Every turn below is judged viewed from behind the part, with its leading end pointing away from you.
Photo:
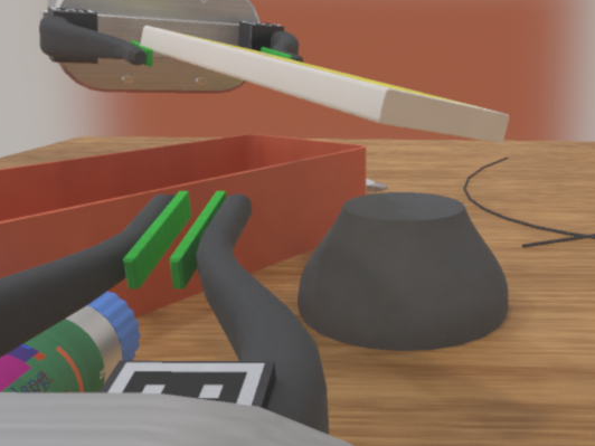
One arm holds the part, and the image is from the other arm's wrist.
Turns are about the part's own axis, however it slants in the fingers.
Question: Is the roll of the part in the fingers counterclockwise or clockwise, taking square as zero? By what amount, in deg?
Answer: Counterclockwise, 10°

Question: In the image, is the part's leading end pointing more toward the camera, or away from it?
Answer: Toward
